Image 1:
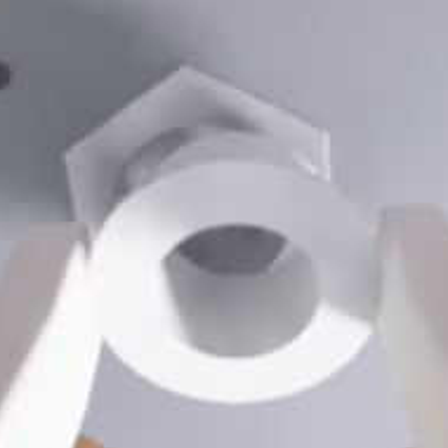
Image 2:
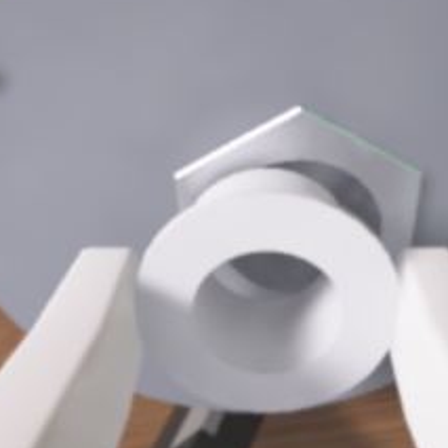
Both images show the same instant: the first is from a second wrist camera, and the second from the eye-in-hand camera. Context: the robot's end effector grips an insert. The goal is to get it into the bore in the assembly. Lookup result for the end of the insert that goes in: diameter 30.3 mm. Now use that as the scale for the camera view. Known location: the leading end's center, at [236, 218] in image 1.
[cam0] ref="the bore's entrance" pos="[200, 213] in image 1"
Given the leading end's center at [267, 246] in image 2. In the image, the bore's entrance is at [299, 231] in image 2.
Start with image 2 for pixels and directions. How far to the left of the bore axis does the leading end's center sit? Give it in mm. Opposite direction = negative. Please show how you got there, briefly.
Leading end at [267, 246], bore at [299, 231]
Gap along the axis ≈ 3.9 mm
Pushed straight in, it lands at [267, 233]
Its miss has a component of 32.0 px left
Scale that way ≈ 5.42 px/mm
Offset = 32.0 / 5.42 = 5.9 mm
Answer: 5.9

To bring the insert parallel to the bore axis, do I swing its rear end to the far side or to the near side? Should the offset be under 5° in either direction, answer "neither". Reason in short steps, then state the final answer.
Leading end at [267, 246]
20 mm back along its center line: [267, 312]
If it were straight, that would be at [265, 326]
The difference has a component of 13.3 px to the near side
At about 4.6 px/mm, that's 13.3 / 4.6 = 2.9 mm
Its rear end leans asin(2.9 / 20) = 8° that way, so its leading end points to the far side
Answer: Far side

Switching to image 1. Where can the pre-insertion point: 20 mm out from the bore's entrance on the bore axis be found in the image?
[195, 266]

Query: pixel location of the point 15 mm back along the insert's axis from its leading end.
[236, 271]

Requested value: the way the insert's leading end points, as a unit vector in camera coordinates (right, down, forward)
[0.00, -0.56, 0.83]

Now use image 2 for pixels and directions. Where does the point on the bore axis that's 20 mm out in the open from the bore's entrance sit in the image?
[302, 307]

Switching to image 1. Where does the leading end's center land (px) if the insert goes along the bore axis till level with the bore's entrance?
[235, 209]

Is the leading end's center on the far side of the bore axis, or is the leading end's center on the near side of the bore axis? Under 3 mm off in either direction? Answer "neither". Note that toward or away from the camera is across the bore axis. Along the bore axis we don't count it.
neither

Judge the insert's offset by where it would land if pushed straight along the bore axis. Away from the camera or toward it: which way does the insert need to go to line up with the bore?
away

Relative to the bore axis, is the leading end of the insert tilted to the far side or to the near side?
Near side
